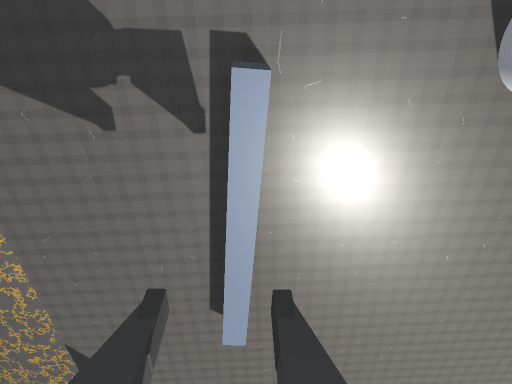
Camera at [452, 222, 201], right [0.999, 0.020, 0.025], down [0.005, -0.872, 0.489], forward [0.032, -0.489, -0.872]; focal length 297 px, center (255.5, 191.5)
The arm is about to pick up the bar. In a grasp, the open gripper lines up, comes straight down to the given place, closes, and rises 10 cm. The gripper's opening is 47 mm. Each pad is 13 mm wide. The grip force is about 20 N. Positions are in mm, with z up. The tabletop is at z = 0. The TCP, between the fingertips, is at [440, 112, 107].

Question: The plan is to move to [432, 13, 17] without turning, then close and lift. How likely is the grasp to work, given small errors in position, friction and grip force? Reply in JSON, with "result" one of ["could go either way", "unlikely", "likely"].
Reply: {"result": "could go either way"}

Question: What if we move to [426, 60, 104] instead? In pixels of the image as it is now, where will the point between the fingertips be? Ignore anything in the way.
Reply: [198, 362]

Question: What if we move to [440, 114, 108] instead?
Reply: [219, 299]
